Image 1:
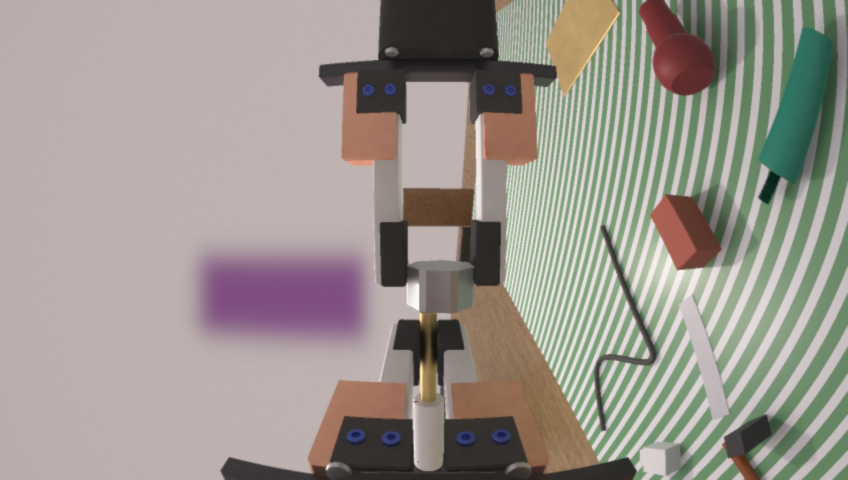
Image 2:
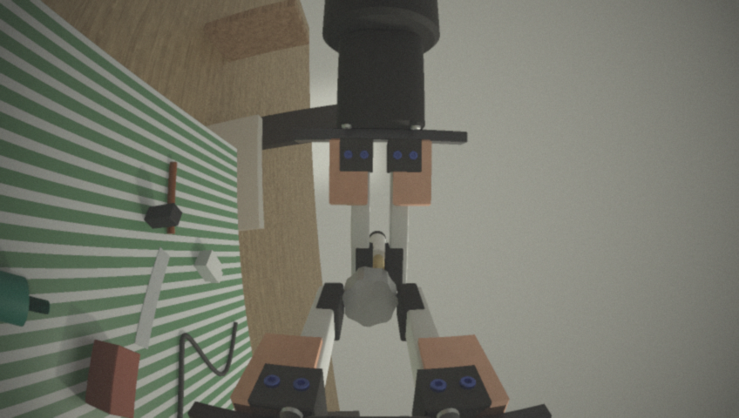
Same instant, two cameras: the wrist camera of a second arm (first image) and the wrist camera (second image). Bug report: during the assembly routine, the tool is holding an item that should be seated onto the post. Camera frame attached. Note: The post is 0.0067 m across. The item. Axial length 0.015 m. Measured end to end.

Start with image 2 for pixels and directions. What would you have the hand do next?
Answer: Shift the item 0.46 cm right and 0.06 cm to the near side. Then guide it straight on.
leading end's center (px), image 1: (440, 304)
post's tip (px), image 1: (428, 312)
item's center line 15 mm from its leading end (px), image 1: (440, 266)
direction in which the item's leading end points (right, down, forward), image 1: [-0.01, 1.00, 0.09]
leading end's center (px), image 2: (370, 289)
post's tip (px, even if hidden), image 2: (379, 285)
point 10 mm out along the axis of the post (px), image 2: (379, 294)
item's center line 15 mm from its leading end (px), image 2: (369, 303)
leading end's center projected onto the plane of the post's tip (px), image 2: (370, 286)
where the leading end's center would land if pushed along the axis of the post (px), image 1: (440, 311)
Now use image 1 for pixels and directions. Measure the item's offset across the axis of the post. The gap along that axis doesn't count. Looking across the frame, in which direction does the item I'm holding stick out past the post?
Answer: To the right.
